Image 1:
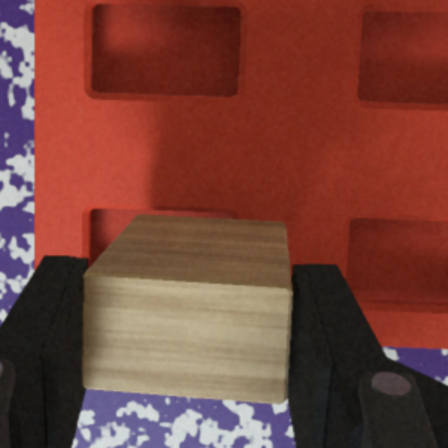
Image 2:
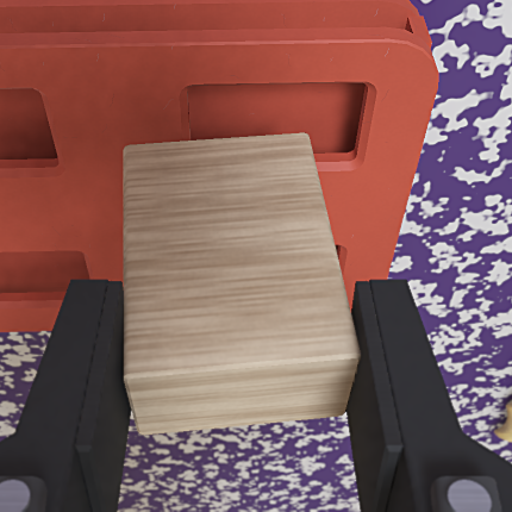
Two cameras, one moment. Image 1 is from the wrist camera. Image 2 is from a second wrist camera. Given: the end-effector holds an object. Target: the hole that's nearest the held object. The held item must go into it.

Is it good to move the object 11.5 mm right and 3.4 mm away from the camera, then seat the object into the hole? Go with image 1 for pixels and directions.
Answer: No. That move goes the wrong way. Tilt the object's back end 4.2° right, pivoting on its leading end. Shift the object 11.5 mm left and 3.4 mm away from the camera. Then push it straight in.
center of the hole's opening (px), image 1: [159, 254]
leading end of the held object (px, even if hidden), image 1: [208, 261]
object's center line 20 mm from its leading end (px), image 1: [199, 287]
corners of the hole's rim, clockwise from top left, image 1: [88, 208], [233, 214], [230, 298], [87, 292]
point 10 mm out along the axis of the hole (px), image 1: [155, 266]
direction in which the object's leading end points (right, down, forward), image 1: [0.11, -0.12, 0.99]
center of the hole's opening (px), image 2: [276, 130]
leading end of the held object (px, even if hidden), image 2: [217, 175]
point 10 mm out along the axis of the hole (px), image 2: [279, 165]
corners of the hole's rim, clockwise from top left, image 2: [186, 90], [370, 87], [356, 166], [191, 169]
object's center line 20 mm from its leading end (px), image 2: [227, 257]
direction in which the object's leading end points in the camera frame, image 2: [-0.10, -0.77, 0.63]
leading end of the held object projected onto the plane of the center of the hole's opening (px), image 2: [217, 138]
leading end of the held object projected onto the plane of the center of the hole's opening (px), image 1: [208, 248]
